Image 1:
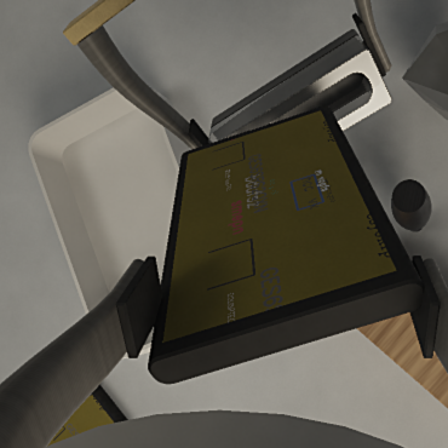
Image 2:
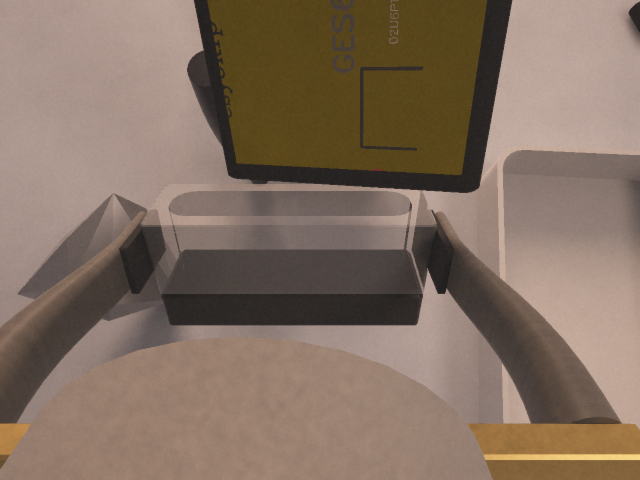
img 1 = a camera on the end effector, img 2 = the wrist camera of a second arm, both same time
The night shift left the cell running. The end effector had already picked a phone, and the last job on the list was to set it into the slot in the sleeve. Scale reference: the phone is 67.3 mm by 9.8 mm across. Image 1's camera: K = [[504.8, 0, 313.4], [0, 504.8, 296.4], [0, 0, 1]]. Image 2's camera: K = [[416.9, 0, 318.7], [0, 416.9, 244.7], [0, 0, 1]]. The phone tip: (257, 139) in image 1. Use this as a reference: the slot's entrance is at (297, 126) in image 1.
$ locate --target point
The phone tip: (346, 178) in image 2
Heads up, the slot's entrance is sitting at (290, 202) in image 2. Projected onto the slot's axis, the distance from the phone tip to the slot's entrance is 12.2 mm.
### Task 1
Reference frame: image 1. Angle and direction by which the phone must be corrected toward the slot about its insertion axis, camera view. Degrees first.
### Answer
14° counterclockwise
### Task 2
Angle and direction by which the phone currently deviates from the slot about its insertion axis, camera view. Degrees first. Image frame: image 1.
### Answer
14° clockwise
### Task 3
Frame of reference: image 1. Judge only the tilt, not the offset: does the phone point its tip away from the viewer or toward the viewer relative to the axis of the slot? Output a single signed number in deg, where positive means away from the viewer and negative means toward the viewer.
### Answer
1
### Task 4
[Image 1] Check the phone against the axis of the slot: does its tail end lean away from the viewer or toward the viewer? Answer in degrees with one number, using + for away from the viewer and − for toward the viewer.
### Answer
-1
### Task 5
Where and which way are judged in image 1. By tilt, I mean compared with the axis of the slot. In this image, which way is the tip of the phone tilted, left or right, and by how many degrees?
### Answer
Left, 3 degrees
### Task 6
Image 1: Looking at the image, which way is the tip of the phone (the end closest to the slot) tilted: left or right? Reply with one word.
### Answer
left
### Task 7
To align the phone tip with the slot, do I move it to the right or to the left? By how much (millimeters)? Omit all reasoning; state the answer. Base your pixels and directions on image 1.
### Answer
18 mm right
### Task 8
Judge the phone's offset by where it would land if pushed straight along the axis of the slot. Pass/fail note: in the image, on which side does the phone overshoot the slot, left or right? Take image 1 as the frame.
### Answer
Left
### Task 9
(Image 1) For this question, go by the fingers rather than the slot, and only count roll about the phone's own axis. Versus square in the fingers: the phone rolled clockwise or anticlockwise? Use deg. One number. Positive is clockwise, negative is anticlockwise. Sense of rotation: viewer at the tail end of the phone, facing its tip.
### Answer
-15
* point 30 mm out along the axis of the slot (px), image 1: (302, 153)
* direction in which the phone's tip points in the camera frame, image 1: [-0.14, -0.61, 0.78]
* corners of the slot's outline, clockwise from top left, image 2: (177, 191), (406, 191), (415, 215), (163, 215)
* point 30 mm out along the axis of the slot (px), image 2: (286, 101)
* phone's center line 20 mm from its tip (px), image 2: (344, 102)
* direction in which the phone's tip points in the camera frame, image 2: [0.06, 0.82, 0.56]
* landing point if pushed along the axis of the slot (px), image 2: (344, 217)
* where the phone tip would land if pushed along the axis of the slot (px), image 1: (257, 128)
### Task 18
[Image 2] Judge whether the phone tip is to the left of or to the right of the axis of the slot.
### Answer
right
